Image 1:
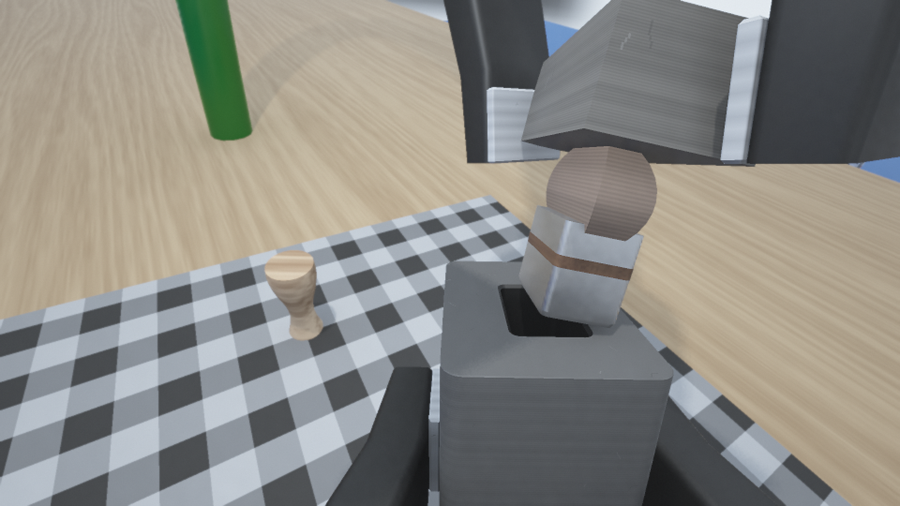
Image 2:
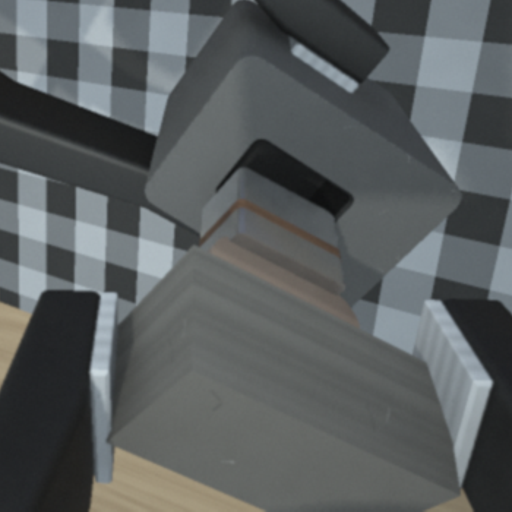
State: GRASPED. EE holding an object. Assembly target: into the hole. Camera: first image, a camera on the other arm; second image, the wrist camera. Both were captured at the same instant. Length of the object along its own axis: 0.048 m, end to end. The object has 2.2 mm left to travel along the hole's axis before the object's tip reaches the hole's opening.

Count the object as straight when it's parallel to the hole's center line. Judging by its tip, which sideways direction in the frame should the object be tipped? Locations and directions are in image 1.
Right

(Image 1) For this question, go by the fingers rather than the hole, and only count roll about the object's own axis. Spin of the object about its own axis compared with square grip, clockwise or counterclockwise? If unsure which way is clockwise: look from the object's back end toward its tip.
Clockwise

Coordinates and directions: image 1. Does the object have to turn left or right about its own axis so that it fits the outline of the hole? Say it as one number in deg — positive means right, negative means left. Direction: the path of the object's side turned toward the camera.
-1.5

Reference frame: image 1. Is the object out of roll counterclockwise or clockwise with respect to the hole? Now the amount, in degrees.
Counterclockwise, 1.5 degrees

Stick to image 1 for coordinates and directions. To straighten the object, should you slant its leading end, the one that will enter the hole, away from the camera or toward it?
away

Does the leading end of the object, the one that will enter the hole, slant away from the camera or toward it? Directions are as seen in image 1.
toward
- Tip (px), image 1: [560, 301]
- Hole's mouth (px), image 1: [539, 307]
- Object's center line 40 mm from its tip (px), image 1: [619, 95]
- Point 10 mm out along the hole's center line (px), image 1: [544, 262]
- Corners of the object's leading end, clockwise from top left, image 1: [518, 279], [574, 290], [612, 328], [541, 315]
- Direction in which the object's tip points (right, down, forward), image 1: [-0.20, 0.95, 0.23]
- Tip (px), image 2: [267, 210]
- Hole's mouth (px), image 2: [283, 195]
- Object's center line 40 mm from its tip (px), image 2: [274, 410]
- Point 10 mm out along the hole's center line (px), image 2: [288, 224]
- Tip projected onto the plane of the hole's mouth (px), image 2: [266, 205]
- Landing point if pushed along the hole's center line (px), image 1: [558, 310]

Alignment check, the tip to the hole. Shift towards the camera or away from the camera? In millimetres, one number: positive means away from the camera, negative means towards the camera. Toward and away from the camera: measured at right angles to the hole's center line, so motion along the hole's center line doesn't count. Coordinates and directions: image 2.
-1.6

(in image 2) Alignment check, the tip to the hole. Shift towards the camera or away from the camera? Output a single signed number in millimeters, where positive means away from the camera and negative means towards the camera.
-1.6
